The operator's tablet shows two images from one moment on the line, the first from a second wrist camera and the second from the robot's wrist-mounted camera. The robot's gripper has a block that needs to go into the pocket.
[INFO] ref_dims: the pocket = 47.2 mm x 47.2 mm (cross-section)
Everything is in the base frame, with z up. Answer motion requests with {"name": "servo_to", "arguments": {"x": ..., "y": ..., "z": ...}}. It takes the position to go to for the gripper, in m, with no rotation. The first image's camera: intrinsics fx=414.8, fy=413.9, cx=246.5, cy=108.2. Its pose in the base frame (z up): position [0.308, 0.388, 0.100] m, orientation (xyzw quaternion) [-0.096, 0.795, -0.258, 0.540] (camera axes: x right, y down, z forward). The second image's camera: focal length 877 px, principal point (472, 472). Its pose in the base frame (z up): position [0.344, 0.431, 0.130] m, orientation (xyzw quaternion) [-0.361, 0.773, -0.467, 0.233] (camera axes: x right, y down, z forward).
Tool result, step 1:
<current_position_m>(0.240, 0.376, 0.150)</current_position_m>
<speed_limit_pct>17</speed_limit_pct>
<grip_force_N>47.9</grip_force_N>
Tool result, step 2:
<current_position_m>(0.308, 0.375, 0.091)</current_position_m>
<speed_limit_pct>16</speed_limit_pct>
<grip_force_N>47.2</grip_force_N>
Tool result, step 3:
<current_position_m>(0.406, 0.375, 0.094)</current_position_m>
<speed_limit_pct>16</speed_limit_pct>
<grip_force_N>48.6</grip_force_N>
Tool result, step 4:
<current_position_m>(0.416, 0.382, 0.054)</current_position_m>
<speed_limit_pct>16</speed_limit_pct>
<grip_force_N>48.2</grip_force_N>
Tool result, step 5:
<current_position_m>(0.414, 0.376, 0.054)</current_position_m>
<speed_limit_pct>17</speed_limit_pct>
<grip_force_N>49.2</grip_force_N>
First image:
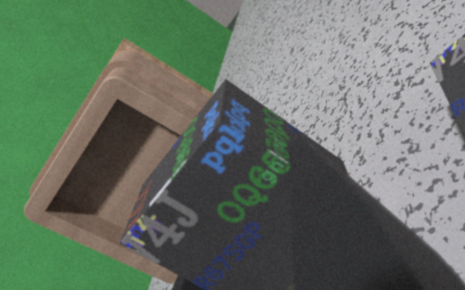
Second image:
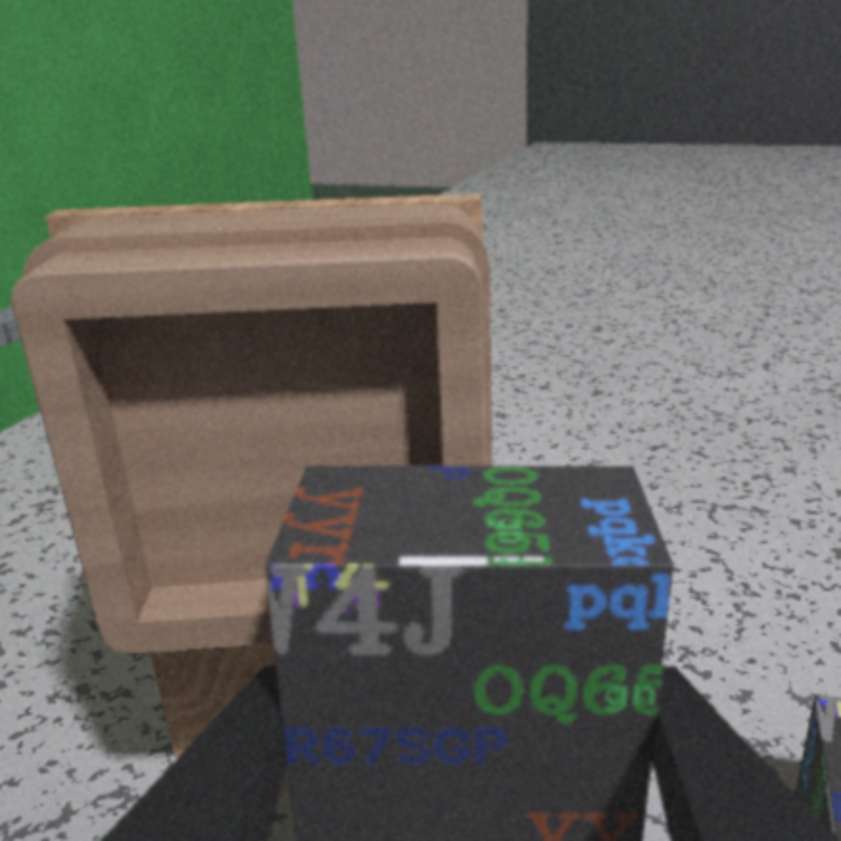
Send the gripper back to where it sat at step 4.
{"name": "servo_to", "arguments": {"x": 0.416, "y": 0.382, "z": 0.054}}

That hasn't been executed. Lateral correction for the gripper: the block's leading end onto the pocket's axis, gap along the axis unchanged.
{"name": "servo_to", "arguments": {"x": 0.429, "y": 0.398, "z": 0.073}}
